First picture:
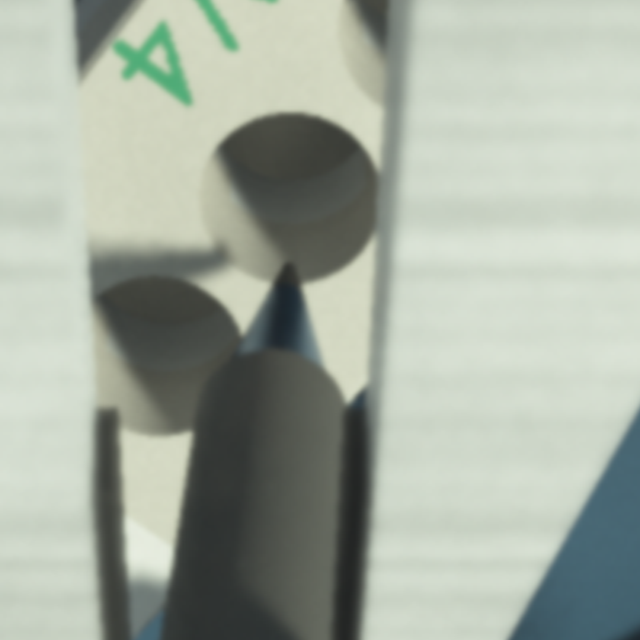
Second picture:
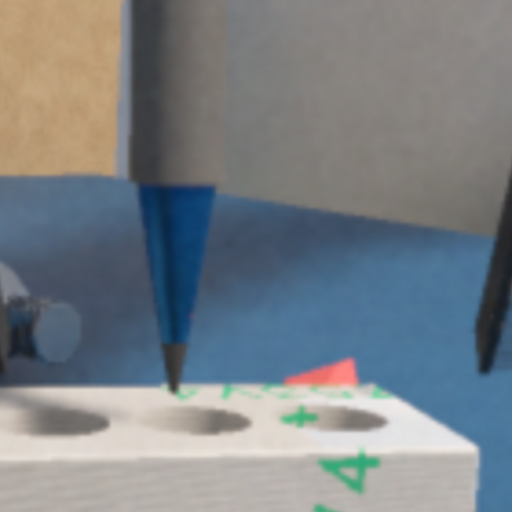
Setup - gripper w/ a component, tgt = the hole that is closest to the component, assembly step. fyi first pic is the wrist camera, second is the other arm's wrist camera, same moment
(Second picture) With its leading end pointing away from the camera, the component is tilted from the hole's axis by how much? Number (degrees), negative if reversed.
-1
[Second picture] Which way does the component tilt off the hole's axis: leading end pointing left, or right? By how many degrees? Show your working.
Leading end at (173, 393)
50 mm back along its center line: (178, 19)
If it were straight, that would be at (191, 20)
The difference has a component of 12.4 px left
At about 7.64 px/mm, that's 12.4 / 7.64 = 1.6 mm
Its rear end leans asin(1.6 / 50) = 2° that way, so its leading end points right
Answer: 2° right
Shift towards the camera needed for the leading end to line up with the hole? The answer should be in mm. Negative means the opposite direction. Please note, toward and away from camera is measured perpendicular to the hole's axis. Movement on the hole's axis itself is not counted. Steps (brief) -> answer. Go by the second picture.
The second picture: leading end at (173, 393), hole at (192, 419)
The first picture: leading end at (289, 268), hole at (290, 200)
Let g be the gap along the axis, d the offset away from the second picture's camera, and s the offset to the right in the second picture
s ≈ -2.8 mm
In the second picture it looks 3.5 mm out along the axis: 0.97 g + 0.23 d = 3.5
In the first picture it looks 6.0 mm out along the axis: 0.4 g - 0.72 d - 0.56 s = 6.0
Solving: g = 4.5 mm, d = -3.7 mm
Answer: -3.7
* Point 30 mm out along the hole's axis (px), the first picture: (286, 349)
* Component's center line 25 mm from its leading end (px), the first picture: (274, 397)
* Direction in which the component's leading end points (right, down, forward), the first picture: [0.07, -0.60, 0.79]
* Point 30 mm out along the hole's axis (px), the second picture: (203, 205)
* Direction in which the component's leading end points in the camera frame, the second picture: [-0.02, 0.98, 0.18]
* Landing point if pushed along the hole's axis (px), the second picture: (172, 425)
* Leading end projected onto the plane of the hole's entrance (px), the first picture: (289, 247)
